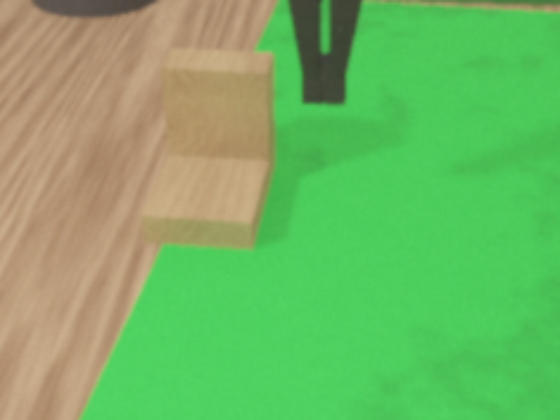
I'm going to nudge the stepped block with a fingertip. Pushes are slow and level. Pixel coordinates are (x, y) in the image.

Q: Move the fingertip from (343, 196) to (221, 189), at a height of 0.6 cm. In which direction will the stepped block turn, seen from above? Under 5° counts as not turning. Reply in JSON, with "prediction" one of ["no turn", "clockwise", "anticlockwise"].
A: {"prediction": "clockwise"}

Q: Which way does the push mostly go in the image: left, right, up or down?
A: left
